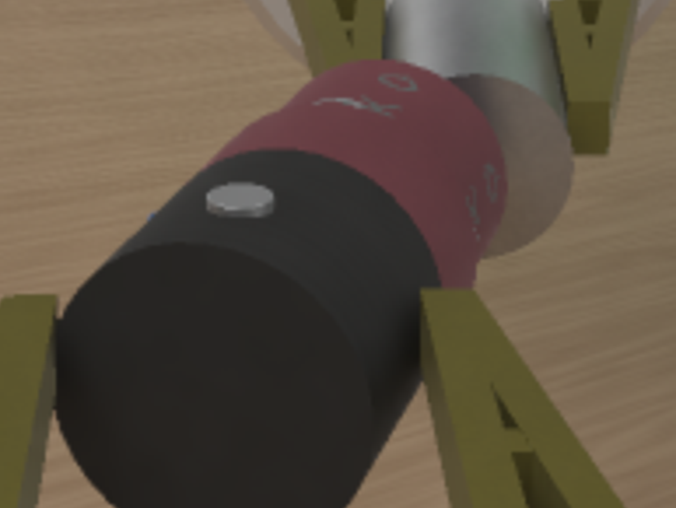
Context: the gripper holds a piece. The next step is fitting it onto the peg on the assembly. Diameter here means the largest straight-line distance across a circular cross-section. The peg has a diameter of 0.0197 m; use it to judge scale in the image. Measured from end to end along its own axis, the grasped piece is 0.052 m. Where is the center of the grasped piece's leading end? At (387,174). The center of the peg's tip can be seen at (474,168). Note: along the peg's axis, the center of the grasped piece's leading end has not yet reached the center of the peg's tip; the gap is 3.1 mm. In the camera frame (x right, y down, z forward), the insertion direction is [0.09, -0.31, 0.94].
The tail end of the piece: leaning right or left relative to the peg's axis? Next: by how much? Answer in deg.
14° left
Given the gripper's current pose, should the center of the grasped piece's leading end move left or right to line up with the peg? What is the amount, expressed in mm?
8.6 mm right
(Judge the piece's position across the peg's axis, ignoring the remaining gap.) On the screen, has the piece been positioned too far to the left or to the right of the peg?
It has been positioned too far to the left.
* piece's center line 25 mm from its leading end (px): (312,270)
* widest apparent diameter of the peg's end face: 198 px
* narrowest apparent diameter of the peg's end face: 184 px
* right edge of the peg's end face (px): (573,167)
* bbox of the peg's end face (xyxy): [376, 74, 573, 258]
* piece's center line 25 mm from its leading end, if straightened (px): (382,272)
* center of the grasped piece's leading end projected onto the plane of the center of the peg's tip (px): (388,164)
